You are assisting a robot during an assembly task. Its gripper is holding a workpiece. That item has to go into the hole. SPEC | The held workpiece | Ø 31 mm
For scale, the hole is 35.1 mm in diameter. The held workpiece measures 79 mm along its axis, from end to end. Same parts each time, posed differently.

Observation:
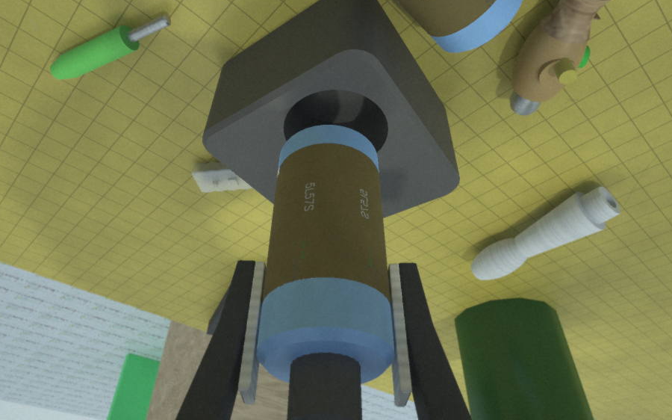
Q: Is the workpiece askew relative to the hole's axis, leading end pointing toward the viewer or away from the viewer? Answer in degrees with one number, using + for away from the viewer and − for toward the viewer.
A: 2.7
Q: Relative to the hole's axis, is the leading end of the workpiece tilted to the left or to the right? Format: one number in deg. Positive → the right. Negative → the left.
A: -0.7

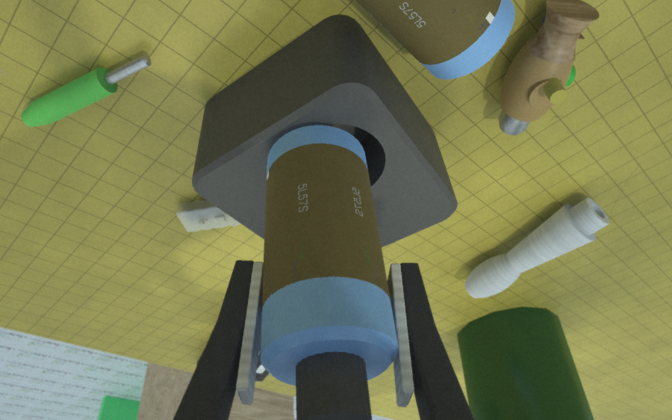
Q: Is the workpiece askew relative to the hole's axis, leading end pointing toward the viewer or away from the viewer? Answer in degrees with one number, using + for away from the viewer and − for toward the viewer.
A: 0.6
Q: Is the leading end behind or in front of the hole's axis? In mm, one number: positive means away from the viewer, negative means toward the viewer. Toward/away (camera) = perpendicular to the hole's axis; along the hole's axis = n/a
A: -4
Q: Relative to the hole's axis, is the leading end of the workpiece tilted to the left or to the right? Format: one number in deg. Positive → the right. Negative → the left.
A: 0.2

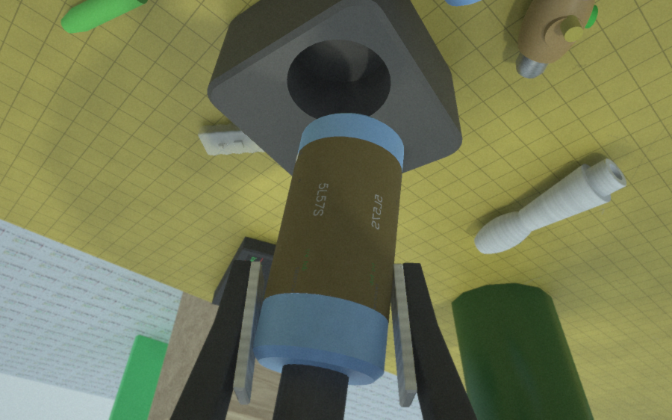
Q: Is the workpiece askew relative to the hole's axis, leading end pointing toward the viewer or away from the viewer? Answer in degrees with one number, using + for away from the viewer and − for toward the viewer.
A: -7.7
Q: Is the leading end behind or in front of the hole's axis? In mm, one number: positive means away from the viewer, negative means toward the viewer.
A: 0
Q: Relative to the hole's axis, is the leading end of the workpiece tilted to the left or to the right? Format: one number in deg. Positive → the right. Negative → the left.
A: 5.4

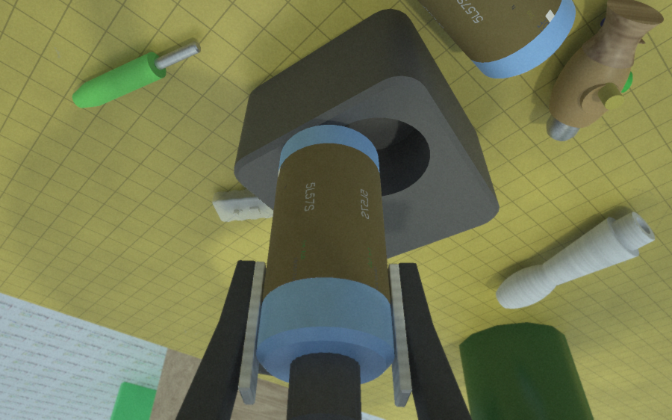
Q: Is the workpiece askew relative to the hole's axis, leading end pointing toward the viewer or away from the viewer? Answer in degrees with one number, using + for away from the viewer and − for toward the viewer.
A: 0.0
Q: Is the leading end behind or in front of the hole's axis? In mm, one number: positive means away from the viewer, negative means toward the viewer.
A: -2
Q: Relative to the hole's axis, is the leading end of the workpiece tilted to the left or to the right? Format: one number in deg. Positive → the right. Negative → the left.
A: 0.3

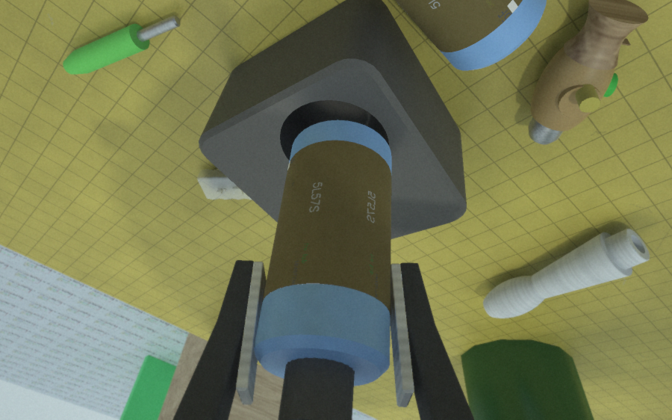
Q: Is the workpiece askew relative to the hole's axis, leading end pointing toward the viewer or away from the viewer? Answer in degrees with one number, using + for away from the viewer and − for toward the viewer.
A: -3.7
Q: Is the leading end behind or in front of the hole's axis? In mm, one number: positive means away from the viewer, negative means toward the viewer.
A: -1
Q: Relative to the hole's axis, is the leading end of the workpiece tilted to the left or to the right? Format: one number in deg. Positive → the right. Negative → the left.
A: -3.0

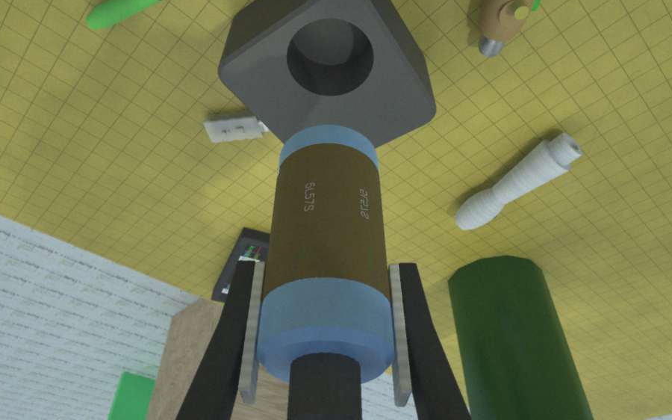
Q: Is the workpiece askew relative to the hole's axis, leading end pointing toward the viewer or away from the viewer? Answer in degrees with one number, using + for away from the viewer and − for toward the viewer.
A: 0.0
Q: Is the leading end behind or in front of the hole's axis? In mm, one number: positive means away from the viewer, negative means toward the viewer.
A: 0
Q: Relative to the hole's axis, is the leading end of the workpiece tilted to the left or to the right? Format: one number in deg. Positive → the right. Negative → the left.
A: 0.0

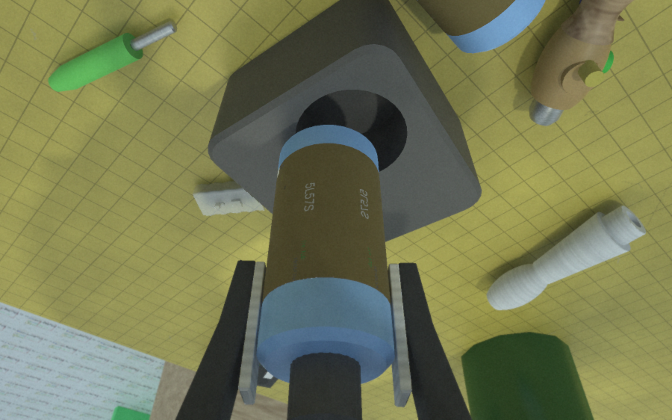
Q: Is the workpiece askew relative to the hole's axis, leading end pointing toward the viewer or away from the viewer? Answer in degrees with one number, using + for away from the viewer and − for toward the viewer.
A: -2.8
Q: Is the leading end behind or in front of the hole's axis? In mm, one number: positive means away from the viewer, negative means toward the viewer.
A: 6
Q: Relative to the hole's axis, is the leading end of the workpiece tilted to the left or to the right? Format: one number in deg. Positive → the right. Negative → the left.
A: 0.0
